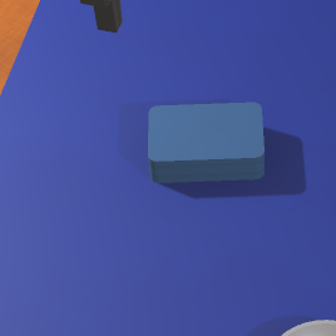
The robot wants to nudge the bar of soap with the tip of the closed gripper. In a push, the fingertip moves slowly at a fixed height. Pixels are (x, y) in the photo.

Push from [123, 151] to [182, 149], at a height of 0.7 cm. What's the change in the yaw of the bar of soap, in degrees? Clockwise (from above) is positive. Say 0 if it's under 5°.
0
